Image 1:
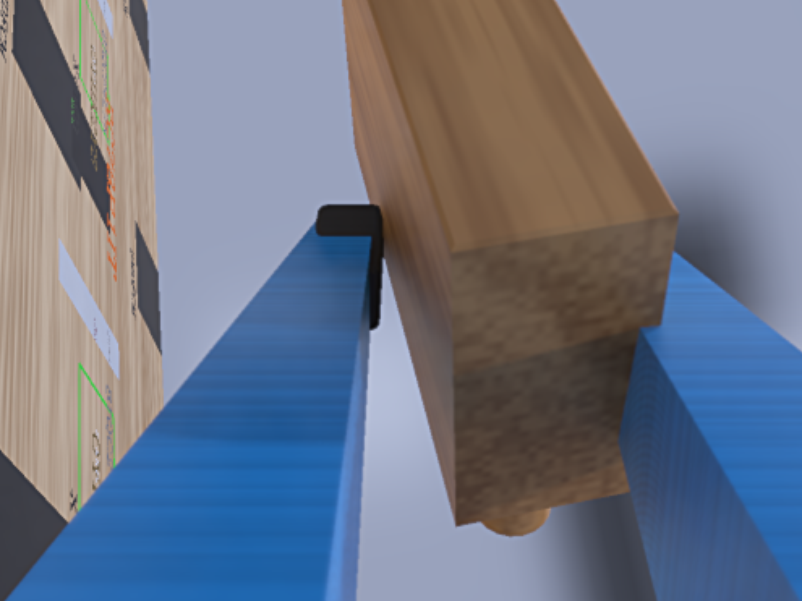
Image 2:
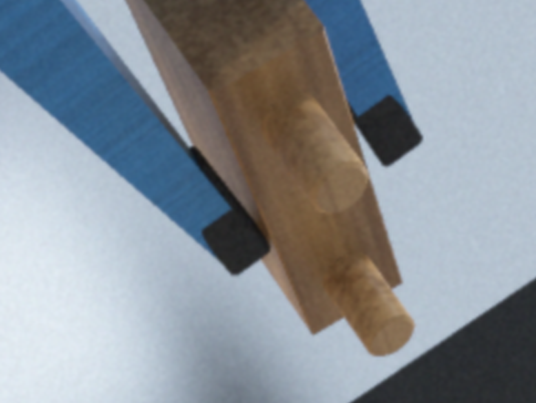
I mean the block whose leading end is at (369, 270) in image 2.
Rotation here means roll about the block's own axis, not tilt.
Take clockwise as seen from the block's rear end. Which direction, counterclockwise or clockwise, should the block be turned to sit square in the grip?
clockwise
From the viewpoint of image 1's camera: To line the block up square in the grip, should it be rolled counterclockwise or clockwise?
clockwise
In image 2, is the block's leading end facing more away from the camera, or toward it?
toward
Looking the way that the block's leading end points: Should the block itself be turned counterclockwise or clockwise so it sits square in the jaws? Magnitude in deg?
11 deg clockwise
